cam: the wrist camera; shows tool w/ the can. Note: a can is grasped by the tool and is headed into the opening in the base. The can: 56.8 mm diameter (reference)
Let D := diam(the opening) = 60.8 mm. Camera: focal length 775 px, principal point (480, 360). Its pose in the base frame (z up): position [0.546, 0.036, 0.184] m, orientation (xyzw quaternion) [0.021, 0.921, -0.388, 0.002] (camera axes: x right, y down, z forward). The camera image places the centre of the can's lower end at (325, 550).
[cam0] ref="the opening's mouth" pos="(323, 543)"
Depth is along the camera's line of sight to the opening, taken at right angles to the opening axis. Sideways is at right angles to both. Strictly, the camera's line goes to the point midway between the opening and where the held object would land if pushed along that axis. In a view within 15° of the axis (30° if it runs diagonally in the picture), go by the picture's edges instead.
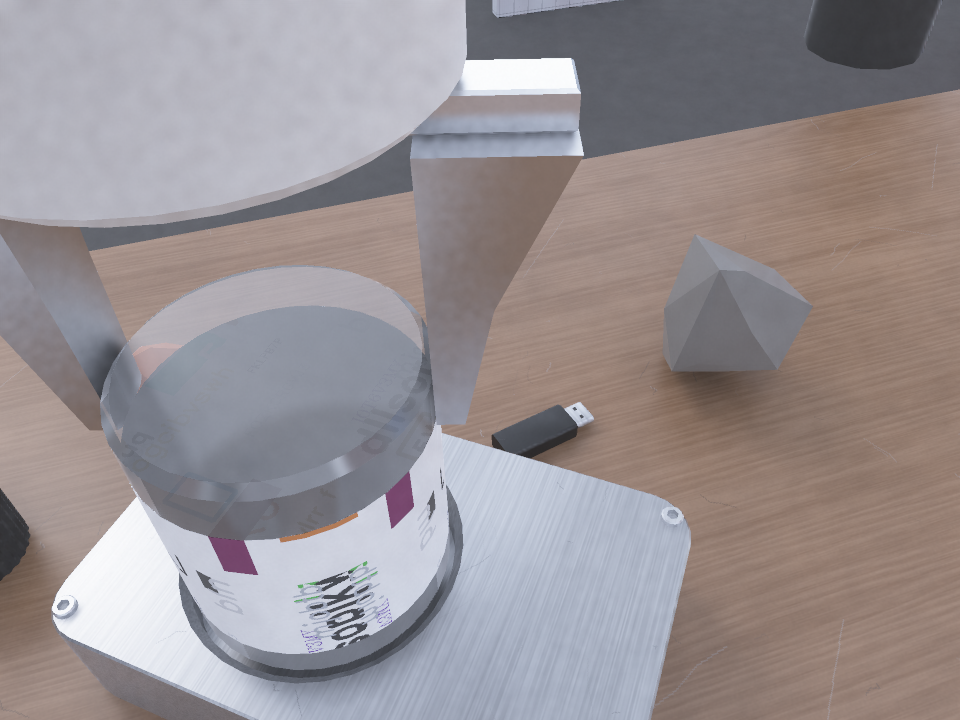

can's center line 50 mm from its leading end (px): (281, 401)
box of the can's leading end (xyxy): [206, 459, 441, 664]
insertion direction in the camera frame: [0.02, 0.71, 0.70]
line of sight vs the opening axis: 34°
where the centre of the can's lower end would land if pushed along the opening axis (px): (326, 553)
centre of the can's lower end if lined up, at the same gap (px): (322, 541)
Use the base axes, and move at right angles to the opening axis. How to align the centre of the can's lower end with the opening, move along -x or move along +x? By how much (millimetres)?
+x, 1.0 mm
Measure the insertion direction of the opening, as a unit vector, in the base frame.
[0.00, 0.00, -1.00]
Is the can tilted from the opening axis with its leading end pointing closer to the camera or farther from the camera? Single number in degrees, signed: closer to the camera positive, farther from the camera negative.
0
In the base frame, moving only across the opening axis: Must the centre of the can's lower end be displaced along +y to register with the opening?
no
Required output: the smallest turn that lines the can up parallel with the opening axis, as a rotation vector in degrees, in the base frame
[0, 0, 0]
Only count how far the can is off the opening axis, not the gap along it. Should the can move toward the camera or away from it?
away
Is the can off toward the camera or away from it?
toward
